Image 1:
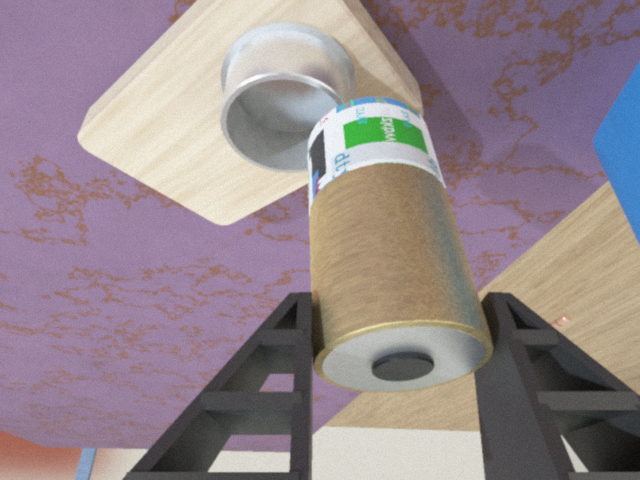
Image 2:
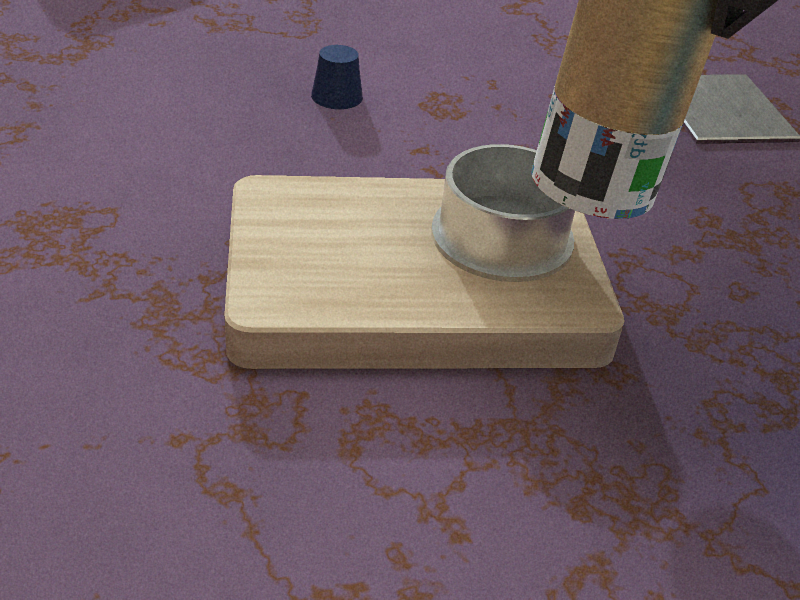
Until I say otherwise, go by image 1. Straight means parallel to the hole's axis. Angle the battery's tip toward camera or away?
toward
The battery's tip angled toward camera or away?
away
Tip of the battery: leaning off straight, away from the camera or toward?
Away
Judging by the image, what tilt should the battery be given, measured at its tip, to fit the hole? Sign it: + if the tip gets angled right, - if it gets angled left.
2°
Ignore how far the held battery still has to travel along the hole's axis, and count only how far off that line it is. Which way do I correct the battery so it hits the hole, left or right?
left
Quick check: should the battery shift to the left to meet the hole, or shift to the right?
It should shift to the left.
